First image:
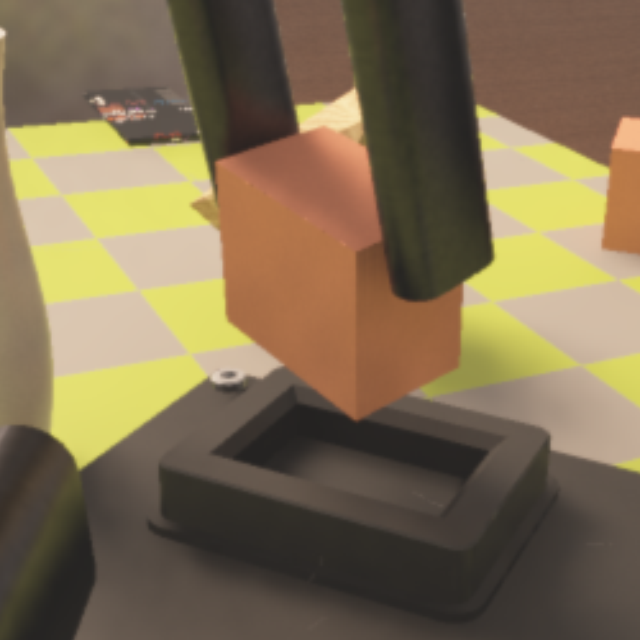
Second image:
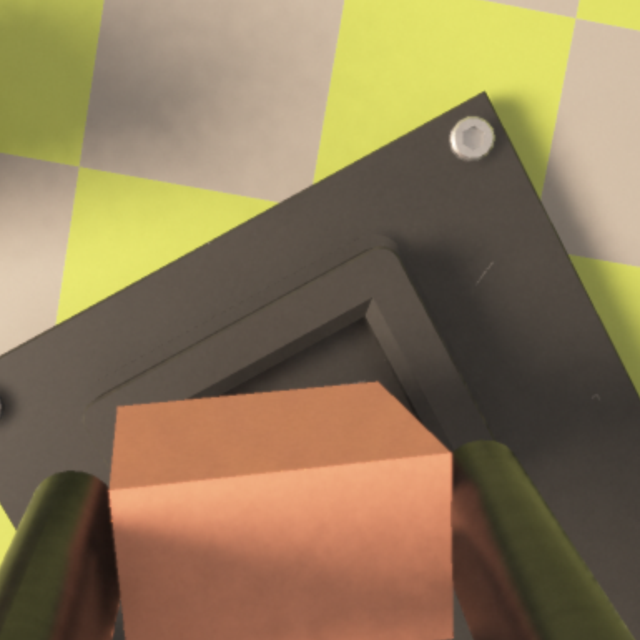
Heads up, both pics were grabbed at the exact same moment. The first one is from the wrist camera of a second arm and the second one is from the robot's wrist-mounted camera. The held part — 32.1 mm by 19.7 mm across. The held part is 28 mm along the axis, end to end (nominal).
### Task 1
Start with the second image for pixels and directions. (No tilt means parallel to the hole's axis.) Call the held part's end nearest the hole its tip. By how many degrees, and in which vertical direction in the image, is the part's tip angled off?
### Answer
7° up

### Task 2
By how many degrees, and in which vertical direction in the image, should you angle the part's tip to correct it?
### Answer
7° down

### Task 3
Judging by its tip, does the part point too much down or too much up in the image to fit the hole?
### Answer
up

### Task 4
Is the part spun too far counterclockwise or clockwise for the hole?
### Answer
Clockwise

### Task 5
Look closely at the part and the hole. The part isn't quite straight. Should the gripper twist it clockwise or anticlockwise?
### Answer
anticlockwise

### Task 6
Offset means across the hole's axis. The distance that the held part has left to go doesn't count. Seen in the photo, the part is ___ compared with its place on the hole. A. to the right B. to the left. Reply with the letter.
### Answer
B

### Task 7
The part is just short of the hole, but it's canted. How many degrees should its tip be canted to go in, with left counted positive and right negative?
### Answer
-7°

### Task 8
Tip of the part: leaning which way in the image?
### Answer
Left

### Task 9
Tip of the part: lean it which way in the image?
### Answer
Right
